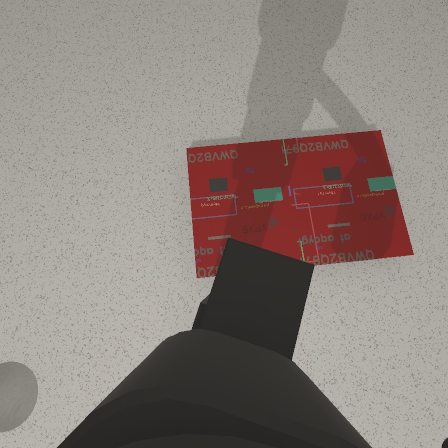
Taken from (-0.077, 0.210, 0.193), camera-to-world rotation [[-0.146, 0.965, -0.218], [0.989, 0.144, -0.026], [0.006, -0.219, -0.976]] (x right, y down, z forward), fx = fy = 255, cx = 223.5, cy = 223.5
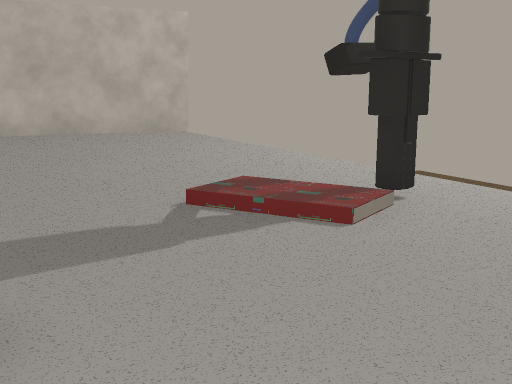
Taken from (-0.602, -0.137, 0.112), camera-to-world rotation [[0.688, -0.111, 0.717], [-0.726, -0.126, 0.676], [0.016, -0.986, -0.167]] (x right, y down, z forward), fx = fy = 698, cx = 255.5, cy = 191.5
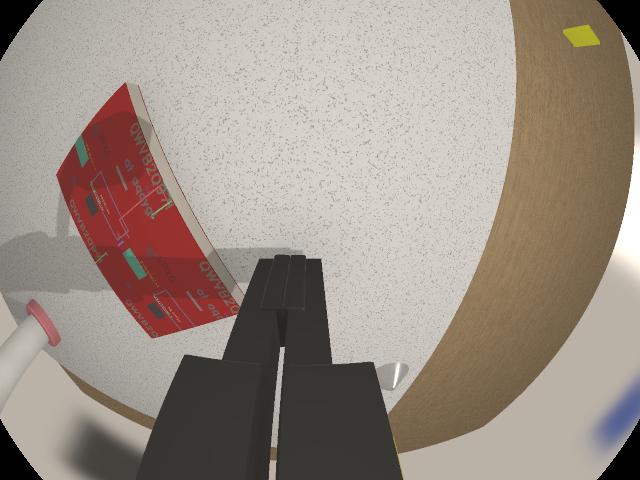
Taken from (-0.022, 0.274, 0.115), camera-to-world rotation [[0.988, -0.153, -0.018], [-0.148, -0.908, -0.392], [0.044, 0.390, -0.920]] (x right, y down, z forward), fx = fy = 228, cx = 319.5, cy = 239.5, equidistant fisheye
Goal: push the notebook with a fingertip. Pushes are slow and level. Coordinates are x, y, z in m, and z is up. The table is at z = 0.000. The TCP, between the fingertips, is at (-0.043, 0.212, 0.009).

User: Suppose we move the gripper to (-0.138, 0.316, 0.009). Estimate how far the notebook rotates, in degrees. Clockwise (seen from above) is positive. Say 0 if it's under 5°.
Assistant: -19

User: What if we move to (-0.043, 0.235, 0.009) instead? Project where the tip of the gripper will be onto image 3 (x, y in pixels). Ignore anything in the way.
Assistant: (282, 234)

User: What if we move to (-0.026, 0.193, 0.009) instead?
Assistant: (325, 296)
